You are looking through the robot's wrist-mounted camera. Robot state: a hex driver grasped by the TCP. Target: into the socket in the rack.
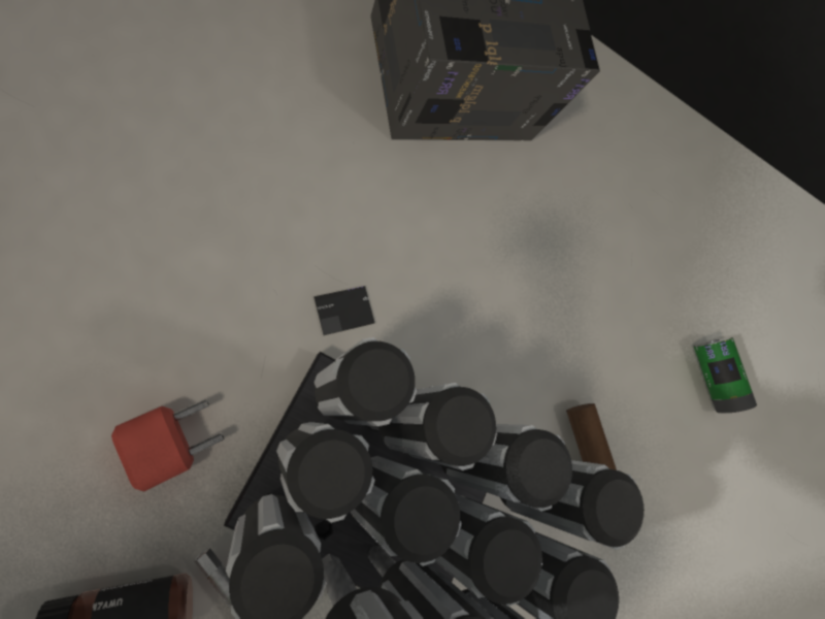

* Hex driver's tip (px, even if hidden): [329, 565]
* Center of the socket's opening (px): [323, 529]
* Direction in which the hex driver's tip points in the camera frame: [-0.30, 0.21, 0.93]
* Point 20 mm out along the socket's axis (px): [329, 538]
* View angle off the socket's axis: 13.9°
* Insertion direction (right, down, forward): [-0.29, 0.20, 0.93]
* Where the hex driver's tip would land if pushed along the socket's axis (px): [312, 529]
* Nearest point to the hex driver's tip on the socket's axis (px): [344, 565]
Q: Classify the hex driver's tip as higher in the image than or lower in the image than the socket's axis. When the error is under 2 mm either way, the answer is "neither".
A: neither
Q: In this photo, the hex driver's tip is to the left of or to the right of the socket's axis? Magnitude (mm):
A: 6.0 mm left
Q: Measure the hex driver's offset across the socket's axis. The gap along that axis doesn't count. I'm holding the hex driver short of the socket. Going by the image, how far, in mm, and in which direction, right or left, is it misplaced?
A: 6.0 mm, left
